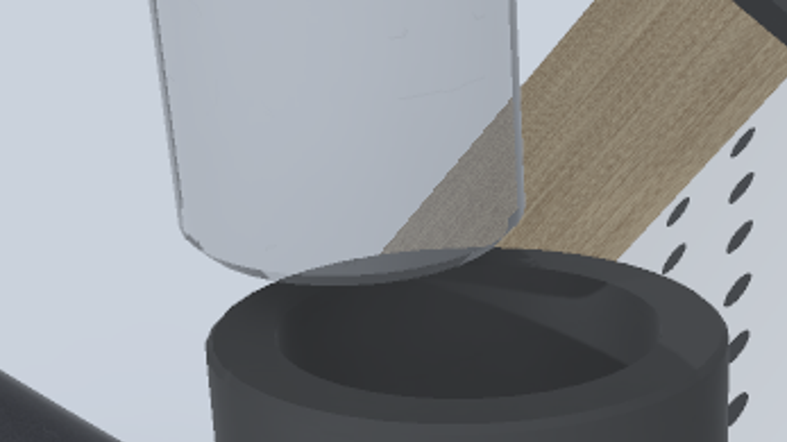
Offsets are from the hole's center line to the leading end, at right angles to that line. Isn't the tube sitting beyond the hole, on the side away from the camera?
Yes
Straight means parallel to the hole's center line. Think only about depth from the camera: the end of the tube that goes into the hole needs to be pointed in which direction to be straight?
Toward the camera
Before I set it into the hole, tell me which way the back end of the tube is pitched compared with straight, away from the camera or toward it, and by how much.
Toward the camera by 4°
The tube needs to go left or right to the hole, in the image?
Right
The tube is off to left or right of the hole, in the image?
Left
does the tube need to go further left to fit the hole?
no
